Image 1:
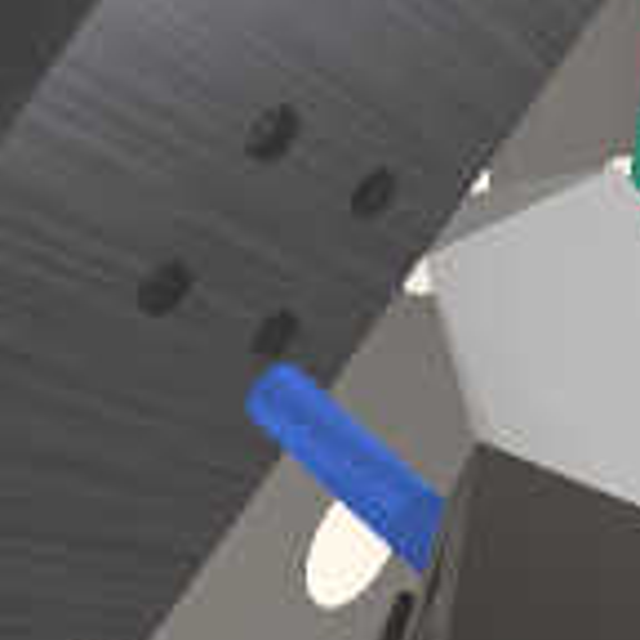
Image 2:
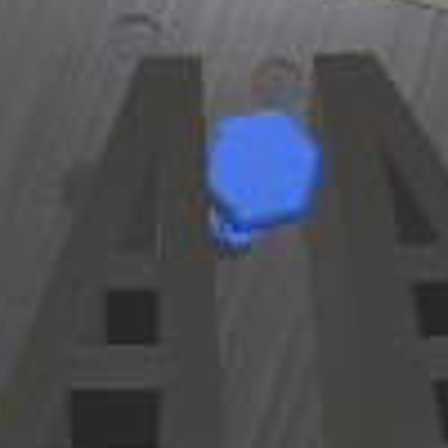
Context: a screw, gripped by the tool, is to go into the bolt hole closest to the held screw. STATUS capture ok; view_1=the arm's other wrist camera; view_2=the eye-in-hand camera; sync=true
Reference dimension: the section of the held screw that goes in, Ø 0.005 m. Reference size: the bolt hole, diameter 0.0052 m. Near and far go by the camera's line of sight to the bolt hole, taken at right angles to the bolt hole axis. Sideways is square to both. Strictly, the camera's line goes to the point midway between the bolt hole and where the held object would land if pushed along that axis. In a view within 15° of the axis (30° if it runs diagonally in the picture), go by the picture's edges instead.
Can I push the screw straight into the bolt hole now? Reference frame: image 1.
Yes. It's lined up and straight, so push it straight in.
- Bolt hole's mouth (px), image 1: [164, 288]
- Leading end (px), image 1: [271, 390]
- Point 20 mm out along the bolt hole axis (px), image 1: [331, 446]
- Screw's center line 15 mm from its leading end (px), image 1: [411, 518]
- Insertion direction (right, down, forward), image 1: [-0.70, -0.48, 0.53]
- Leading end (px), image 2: [236, 217]
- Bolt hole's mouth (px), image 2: [228, 233]
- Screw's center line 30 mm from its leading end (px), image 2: [260, 168]
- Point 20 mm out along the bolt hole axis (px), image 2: [241, 207]
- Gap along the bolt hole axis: 13.3 mm
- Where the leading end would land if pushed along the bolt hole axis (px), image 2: [228, 233]
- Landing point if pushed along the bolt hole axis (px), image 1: [164, 288]
